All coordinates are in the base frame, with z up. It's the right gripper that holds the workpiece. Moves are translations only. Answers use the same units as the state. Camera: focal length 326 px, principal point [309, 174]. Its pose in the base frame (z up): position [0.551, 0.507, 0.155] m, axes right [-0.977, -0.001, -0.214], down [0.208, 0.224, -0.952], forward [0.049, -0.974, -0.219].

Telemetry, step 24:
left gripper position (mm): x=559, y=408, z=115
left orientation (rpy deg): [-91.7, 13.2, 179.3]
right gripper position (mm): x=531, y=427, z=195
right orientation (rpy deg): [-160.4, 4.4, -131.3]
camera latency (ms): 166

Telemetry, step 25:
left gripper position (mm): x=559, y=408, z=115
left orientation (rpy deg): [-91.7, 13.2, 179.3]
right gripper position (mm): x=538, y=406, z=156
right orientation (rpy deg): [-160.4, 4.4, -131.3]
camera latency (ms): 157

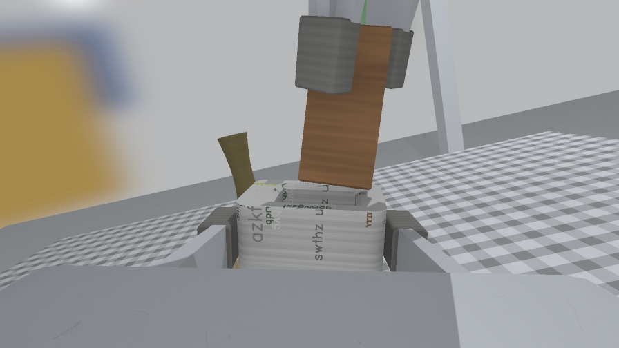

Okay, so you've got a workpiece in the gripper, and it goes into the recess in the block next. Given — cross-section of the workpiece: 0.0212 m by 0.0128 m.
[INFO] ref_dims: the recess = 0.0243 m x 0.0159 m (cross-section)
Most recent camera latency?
157 ms
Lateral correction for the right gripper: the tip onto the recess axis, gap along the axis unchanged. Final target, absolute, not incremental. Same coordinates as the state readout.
x=544, y=406, z=157
